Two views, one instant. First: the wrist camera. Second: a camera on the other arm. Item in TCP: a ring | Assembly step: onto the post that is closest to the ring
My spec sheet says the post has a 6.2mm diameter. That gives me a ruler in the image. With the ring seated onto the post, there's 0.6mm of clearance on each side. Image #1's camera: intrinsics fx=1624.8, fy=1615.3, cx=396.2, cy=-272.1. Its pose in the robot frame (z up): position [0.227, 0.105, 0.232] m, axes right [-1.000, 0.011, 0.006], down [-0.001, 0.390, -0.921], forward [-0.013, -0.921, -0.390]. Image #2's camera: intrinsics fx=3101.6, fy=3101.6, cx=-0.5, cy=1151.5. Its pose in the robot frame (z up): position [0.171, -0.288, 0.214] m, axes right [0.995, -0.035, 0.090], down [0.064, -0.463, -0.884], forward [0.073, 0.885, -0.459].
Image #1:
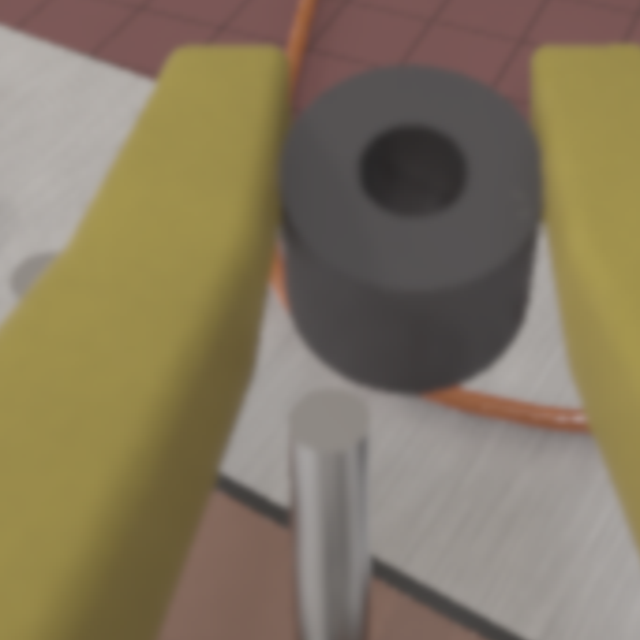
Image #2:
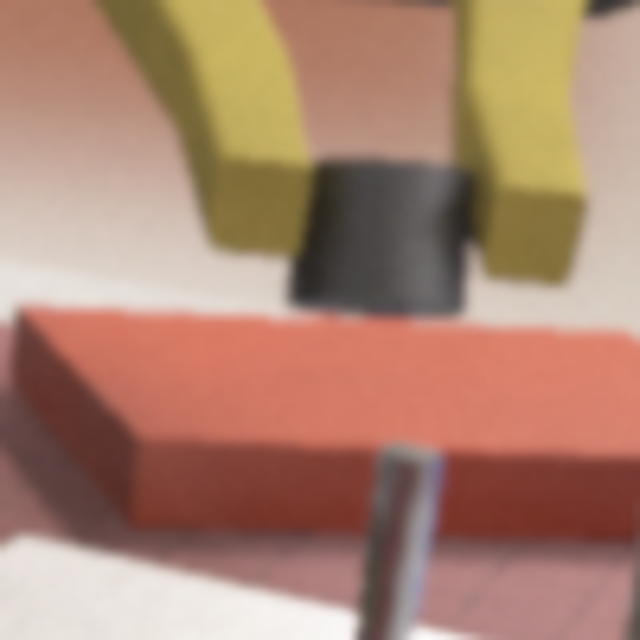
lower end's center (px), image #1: [407, 280]
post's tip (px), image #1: [329, 419]
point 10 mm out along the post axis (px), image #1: [328, 315]
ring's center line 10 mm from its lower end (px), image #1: [411, 198]
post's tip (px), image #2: [411, 451]
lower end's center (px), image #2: [374, 311]
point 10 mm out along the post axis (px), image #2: [426, 350]
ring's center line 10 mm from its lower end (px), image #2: [383, 205]
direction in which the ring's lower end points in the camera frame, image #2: [-0.06, 0.98, 0.19]
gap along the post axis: 13 mm
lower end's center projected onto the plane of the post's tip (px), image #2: [354, 446]
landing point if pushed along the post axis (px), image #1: [405, 420]
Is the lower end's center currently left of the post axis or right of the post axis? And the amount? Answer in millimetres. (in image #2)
left, 6 mm
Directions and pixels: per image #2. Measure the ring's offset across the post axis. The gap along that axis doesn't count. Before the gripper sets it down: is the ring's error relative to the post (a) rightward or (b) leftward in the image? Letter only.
b
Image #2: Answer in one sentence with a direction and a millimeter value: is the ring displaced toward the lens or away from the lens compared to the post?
It is displaced 1 mm toward the lens.
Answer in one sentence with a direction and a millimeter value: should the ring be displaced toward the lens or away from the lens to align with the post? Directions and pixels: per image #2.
It should be displaced 1 mm away from the lens.
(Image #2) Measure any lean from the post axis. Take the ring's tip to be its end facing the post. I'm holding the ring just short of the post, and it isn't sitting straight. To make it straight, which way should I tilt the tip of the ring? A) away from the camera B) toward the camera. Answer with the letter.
A
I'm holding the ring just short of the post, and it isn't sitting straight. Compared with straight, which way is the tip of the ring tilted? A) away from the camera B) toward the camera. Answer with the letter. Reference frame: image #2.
B
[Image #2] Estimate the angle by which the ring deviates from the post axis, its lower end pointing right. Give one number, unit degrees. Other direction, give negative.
4
